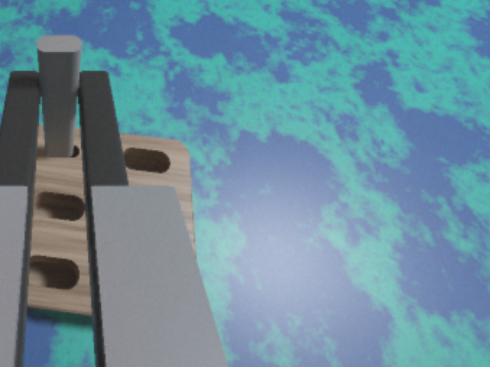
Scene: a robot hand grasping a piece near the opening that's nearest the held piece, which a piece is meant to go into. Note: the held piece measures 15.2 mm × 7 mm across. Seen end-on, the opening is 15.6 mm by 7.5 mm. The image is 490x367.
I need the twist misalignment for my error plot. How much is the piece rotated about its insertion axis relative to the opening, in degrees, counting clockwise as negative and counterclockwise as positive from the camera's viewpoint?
7°
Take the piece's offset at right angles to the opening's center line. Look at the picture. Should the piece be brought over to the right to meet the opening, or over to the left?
right
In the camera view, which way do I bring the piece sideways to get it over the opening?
To the right
